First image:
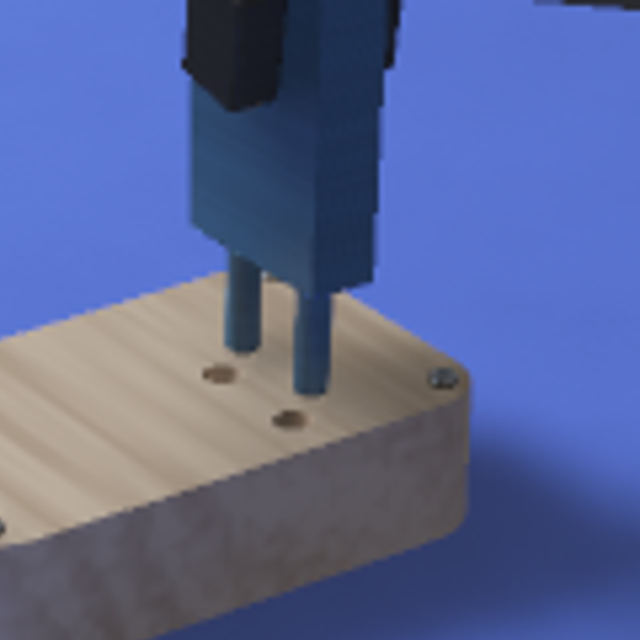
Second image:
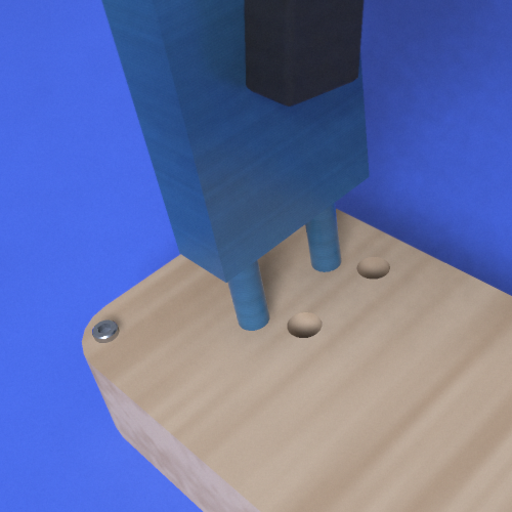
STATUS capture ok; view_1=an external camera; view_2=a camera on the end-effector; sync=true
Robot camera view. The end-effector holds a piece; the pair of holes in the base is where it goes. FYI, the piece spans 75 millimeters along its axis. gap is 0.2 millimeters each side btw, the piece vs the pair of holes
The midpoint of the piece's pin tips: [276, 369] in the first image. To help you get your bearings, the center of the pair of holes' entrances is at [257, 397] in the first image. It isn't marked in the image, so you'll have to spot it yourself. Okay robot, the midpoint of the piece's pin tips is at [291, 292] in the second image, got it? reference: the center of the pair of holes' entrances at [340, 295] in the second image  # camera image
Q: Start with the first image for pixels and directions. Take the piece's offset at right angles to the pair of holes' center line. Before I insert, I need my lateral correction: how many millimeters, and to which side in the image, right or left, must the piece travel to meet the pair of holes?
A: 3 mm, left
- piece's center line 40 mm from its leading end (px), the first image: [285, 73]
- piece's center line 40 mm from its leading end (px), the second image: [251, 68]
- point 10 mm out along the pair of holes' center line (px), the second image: [336, 249]
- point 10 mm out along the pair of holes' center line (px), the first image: [257, 326]
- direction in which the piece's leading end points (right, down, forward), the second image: [0.14, 0.72, 0.68]
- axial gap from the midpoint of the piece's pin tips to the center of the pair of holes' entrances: 0 mm
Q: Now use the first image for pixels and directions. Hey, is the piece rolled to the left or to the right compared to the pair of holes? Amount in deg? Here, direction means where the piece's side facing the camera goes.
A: left, 1°
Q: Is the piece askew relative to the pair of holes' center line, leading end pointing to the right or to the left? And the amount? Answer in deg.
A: left, 1°
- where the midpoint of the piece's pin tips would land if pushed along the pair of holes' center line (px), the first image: [276, 372]
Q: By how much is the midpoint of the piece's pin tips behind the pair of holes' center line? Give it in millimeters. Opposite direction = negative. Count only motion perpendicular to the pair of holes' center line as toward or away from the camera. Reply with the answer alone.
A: 8
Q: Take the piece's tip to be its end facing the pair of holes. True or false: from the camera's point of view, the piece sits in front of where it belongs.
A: False
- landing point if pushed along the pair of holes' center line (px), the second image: [291, 293]
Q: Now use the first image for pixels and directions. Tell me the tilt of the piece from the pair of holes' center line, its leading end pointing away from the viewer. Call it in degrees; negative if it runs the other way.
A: -2
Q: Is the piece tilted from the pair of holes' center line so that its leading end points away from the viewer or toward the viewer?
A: toward
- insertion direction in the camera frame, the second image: [0.11, 0.71, 0.69]
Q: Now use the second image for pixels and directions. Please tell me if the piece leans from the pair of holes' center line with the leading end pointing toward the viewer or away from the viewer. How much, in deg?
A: toward, 1°
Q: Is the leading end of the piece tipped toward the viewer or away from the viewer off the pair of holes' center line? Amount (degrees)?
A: toward, 1°
